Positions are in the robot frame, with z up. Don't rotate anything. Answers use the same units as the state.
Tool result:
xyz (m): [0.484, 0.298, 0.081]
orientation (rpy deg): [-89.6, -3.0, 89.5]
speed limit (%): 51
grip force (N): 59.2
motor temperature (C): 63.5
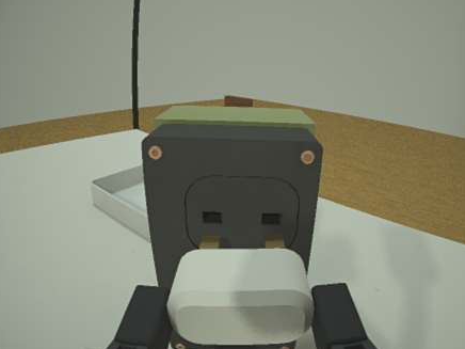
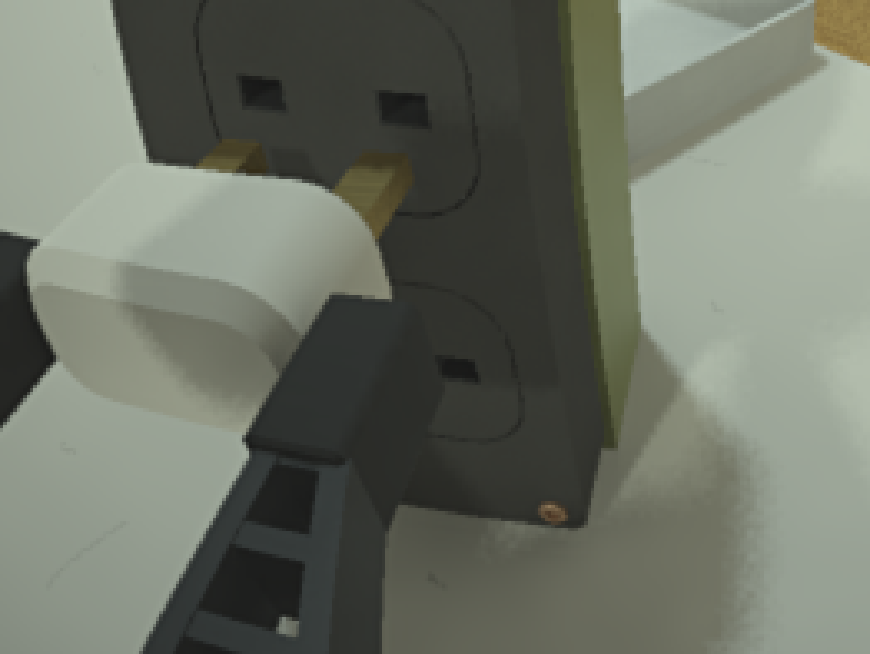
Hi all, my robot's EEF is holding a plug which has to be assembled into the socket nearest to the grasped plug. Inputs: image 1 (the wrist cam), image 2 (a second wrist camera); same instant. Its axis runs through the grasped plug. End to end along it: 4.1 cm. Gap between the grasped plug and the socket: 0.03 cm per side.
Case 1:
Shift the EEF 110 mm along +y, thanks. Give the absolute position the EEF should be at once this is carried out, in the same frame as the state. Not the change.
[0.484, 0.408, 0.081]
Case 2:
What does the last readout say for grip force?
59.2 N
